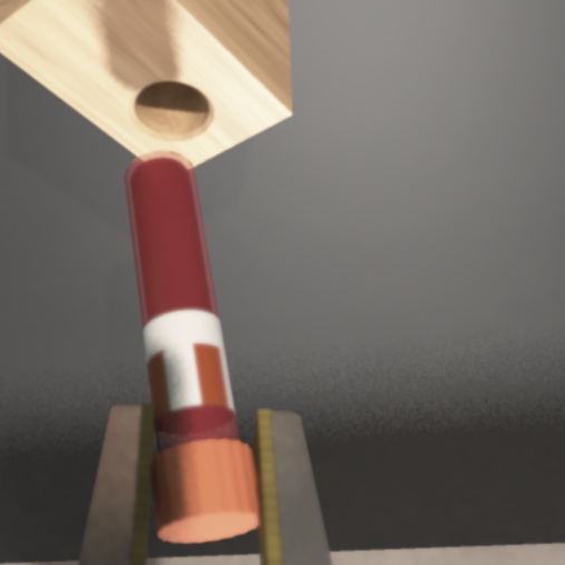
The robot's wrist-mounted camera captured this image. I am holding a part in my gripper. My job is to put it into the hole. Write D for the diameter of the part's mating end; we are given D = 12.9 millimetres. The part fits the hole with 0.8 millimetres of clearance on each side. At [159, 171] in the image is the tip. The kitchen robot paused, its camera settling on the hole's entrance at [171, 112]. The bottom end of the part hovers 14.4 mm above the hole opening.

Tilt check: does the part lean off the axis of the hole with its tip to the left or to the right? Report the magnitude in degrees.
9° left
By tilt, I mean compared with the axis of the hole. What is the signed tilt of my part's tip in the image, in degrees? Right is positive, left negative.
-9°
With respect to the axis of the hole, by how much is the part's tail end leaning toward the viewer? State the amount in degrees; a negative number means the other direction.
-1
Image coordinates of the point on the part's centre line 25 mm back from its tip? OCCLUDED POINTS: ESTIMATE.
[176, 288]
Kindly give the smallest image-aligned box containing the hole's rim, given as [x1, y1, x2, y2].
[133, 84, 209, 138]
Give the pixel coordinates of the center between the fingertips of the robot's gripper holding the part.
[204, 419]
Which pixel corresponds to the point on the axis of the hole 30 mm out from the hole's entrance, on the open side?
[165, 242]
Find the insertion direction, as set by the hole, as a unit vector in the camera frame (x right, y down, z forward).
[0.01, -0.89, 0.46]
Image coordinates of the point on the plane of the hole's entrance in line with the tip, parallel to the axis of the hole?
[162, 111]
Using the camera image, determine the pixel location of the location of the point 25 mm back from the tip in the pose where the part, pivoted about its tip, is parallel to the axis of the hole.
[152, 287]
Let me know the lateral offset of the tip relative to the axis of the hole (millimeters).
1.8
